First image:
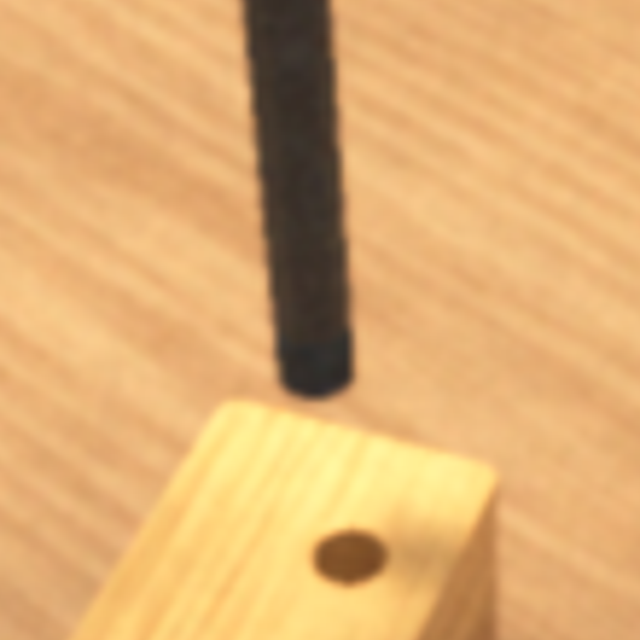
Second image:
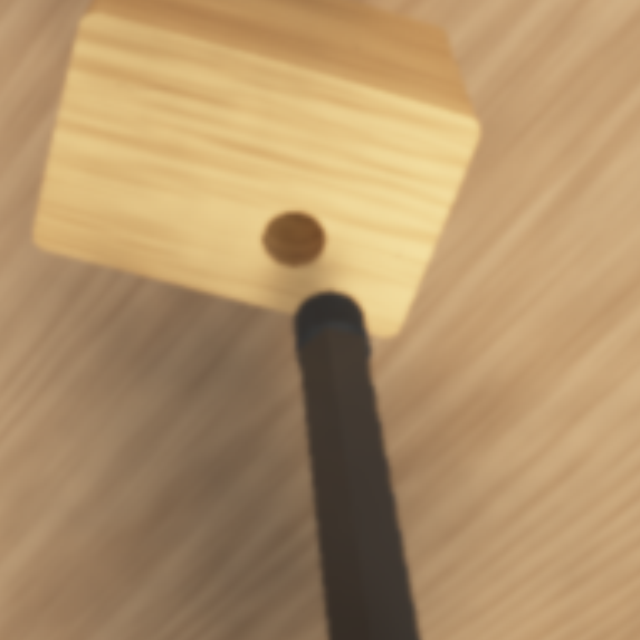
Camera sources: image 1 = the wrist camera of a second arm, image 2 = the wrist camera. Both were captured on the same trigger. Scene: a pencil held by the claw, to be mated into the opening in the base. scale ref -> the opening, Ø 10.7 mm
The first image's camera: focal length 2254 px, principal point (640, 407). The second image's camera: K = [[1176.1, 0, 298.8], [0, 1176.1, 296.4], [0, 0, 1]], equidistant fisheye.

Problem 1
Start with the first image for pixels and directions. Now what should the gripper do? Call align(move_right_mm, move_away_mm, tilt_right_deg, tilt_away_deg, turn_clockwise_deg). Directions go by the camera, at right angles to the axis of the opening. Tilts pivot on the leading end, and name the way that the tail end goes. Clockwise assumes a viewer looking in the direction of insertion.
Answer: align(2.4, -5.5, 0, -3, 0)

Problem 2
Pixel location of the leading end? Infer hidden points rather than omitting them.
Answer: (317, 380)

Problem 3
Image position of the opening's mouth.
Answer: (350, 556)

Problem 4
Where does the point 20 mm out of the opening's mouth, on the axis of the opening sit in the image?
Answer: (342, 456)

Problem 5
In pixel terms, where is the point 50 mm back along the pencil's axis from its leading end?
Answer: (290, 54)

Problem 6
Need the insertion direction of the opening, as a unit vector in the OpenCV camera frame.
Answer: [-0.04, 0.71, 0.71]

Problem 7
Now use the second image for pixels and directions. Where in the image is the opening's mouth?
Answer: (294, 239)

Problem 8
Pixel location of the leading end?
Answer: (328, 317)

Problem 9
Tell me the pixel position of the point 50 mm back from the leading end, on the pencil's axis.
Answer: (365, 567)

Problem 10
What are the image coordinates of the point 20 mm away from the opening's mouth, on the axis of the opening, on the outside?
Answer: (293, 304)

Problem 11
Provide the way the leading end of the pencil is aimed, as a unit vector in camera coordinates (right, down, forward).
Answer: [-0.06, -0.52, 0.85]

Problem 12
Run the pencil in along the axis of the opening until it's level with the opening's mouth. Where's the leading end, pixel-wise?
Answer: (325, 221)

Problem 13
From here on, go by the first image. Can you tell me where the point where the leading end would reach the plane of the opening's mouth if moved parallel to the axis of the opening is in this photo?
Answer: (330, 528)

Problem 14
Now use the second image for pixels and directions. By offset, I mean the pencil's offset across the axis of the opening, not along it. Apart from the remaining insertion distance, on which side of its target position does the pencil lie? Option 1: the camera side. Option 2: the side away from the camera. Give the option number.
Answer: 1

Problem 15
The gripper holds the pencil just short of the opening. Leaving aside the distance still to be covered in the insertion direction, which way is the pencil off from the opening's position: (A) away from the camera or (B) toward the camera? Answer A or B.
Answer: B

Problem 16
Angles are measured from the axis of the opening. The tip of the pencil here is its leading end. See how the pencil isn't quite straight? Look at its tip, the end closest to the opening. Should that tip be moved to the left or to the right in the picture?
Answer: Right

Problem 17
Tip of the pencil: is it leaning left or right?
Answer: Left.
